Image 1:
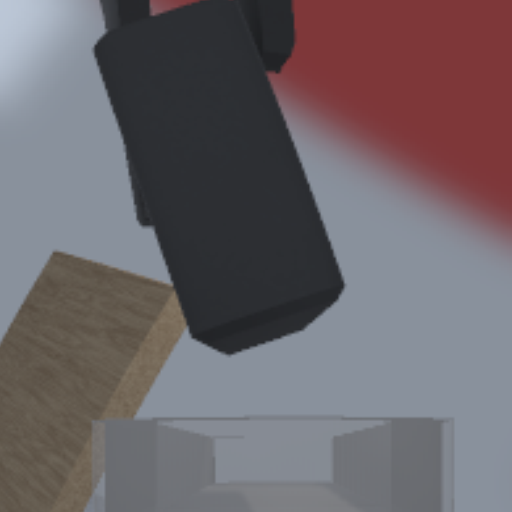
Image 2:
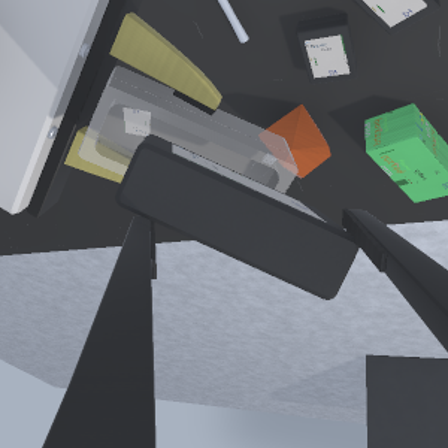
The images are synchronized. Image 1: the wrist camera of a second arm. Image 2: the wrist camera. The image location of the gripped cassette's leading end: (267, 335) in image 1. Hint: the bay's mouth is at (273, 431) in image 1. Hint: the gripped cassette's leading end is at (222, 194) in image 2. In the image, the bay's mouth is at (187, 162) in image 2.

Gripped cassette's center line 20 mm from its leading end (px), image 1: (223, 209)
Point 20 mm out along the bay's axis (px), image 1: (273, 277)
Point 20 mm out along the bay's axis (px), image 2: (187, 191)
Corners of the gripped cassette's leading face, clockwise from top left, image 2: (149, 136), (314, 211), (294, 253), (131, 178)
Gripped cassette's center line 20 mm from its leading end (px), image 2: (229, 207)
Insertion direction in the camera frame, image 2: [0.06, -0.40, 0.92]
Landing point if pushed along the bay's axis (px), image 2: (219, 173)
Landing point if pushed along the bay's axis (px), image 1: (267, 434)

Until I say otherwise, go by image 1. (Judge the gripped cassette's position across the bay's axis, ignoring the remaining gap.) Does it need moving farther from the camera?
No.

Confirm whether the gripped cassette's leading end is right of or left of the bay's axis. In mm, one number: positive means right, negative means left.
-1

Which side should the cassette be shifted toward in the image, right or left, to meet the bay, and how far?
Right, 1 mm

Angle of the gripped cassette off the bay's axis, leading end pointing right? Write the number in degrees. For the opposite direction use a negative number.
+19

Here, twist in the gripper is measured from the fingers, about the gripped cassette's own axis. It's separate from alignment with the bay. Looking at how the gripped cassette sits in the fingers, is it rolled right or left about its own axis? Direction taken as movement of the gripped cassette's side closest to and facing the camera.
Left

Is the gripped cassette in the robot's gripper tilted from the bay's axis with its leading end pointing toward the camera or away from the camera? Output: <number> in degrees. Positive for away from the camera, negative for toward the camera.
+7

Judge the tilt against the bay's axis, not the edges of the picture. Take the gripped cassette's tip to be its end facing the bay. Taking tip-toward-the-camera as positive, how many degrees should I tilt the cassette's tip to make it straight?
7 degrees

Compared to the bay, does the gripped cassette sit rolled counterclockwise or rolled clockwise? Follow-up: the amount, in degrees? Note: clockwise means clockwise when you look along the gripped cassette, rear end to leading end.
0°

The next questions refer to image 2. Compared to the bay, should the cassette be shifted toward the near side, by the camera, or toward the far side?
Toward the near side, 5 mm.

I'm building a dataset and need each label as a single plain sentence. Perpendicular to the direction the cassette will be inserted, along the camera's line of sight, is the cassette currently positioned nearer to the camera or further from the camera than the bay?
It is positioned further from the camera.
